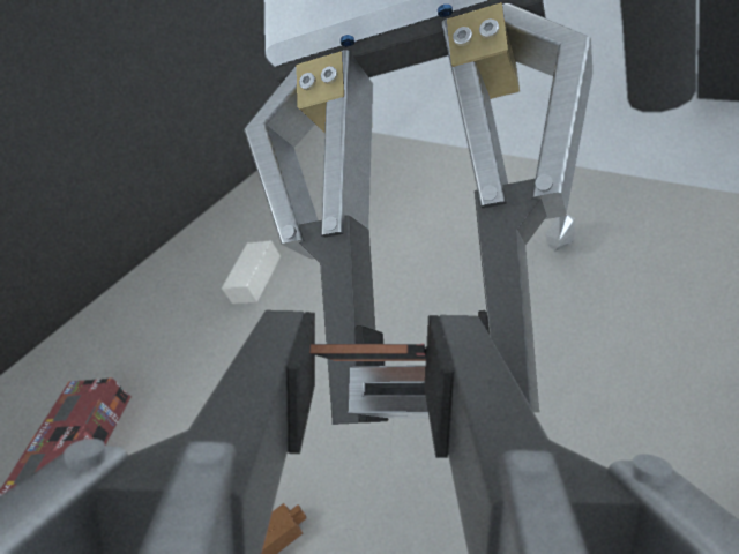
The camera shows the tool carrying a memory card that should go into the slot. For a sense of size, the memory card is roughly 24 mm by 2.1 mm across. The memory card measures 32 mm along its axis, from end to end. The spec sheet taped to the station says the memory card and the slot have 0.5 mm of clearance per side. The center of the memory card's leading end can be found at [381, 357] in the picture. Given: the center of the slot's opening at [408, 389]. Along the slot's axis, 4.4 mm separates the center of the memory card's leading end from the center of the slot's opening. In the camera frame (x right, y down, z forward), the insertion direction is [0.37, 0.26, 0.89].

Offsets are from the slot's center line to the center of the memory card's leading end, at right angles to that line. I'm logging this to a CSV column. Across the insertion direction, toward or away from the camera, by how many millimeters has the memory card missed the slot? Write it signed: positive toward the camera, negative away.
-8.2
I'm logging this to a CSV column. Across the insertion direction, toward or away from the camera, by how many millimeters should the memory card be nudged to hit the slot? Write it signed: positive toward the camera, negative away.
8.2
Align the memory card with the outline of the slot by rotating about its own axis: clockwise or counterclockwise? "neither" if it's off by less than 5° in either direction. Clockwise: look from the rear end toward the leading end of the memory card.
neither
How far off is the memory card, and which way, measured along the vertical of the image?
5.5 mm toward the top
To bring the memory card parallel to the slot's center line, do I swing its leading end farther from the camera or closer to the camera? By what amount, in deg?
16° closer
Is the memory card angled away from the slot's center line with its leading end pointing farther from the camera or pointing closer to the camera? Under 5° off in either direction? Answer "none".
Farther
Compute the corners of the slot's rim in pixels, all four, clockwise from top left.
[363, 383], [455, 382], [455, 395], [363, 395]
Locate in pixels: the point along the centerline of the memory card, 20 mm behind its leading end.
[372, 352]
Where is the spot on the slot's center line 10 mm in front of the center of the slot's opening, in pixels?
[395, 385]
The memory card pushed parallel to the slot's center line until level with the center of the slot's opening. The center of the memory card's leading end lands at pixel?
[386, 359]
